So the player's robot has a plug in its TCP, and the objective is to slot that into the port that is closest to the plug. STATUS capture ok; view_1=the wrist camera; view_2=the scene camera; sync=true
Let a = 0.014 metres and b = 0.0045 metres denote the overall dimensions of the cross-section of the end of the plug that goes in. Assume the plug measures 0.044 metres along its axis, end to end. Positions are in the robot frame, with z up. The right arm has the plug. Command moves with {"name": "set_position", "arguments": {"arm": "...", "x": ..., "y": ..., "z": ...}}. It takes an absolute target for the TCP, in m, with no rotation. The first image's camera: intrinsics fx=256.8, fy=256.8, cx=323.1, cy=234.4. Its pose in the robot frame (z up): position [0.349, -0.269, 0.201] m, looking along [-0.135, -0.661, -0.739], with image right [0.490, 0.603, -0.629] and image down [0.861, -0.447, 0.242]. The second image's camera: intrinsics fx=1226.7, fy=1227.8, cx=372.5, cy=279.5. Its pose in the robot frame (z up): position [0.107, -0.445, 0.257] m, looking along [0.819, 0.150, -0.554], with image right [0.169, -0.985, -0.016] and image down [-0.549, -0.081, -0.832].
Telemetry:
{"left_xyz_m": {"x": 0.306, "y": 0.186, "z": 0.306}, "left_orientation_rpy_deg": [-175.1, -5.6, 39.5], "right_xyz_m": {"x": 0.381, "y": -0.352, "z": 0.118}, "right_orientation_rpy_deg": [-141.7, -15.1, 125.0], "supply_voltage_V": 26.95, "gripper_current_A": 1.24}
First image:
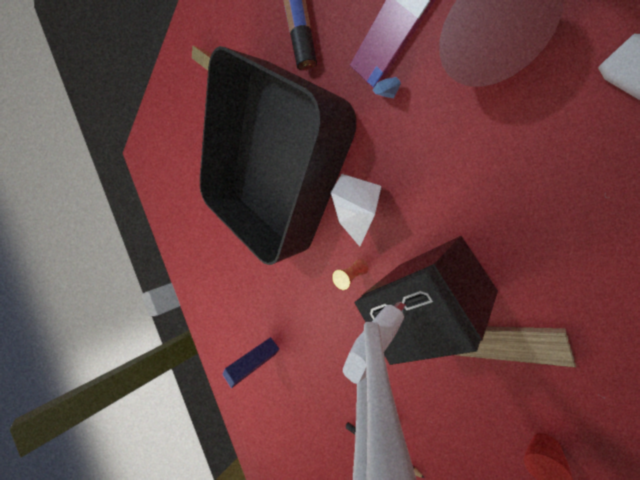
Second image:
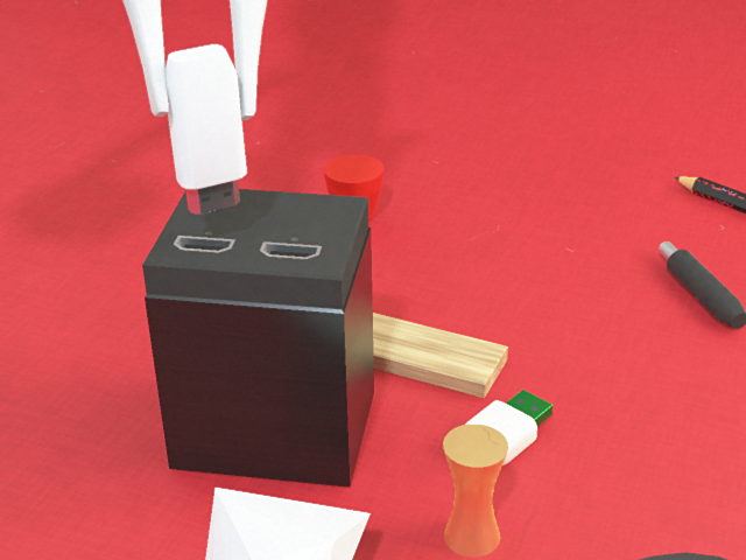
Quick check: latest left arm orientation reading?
[-175.1, -5.6, 39.5]
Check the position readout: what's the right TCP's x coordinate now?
0.381 m
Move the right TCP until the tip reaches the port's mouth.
{"name": "set_position", "arguments": {"arm": "right", "x": 0.382, "y": -0.347, "z": 0.105}}
